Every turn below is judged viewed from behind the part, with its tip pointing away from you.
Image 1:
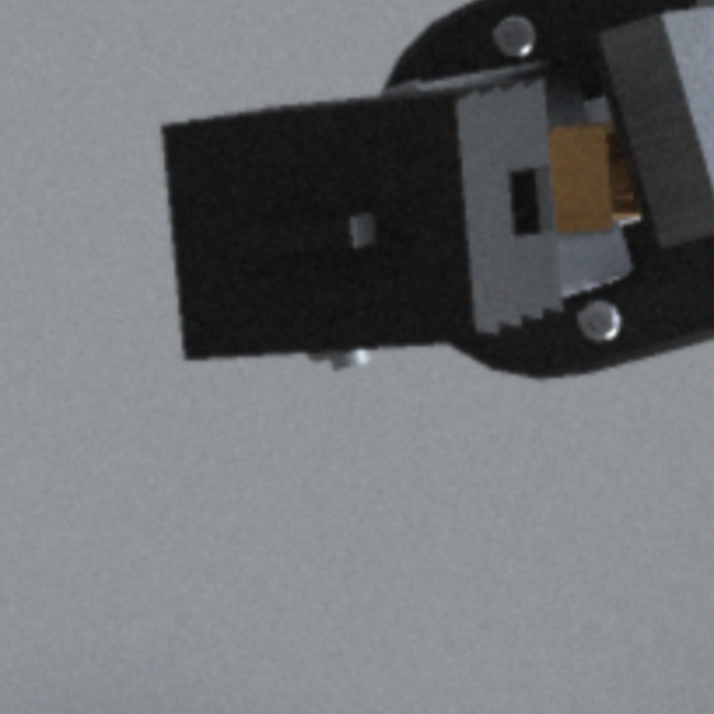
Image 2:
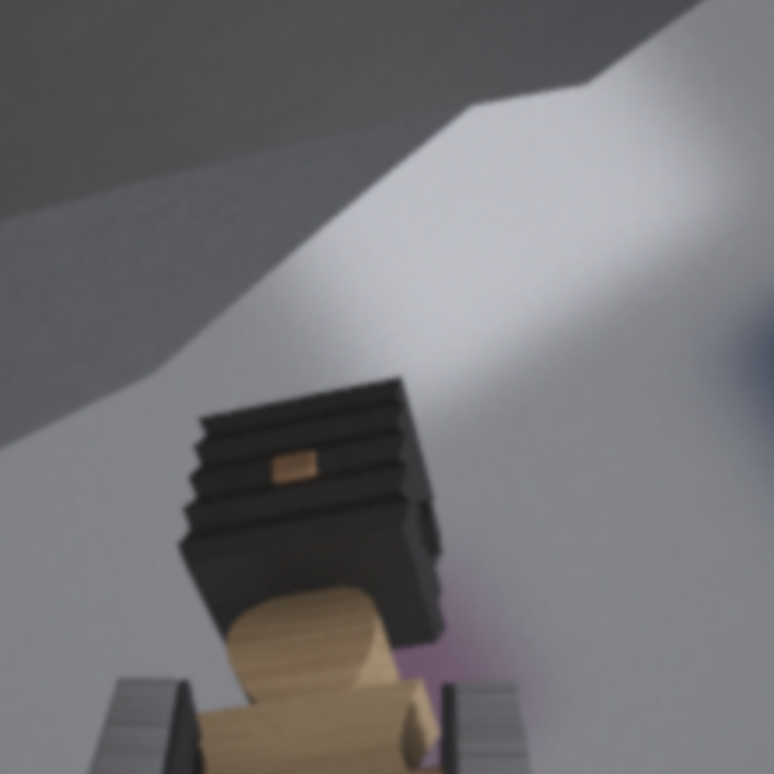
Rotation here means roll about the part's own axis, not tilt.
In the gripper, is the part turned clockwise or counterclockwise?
counterclockwise
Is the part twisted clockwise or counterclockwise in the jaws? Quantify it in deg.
12° counterclockwise
